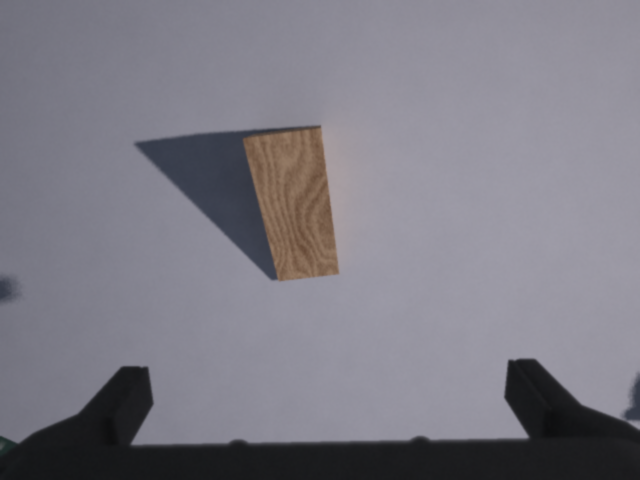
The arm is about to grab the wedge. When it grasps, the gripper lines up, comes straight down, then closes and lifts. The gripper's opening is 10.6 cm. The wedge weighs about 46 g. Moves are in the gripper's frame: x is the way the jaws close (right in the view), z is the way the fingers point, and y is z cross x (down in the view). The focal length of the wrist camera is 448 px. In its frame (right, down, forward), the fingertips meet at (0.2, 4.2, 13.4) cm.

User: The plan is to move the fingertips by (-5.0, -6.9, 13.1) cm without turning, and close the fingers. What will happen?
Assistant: It slips out as the fingers close.

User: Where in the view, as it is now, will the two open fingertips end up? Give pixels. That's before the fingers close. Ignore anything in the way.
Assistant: (132, 132) and (328, 127)

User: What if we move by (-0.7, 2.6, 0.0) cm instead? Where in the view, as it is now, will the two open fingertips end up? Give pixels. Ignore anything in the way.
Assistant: (141, 456) and (476, 450)

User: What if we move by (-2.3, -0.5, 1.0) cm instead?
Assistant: (89, 353) and (422, 347)

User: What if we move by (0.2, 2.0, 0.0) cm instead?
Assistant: (165, 440) and (505, 434)

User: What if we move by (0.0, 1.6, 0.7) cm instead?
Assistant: (167, 415) and (493, 409)
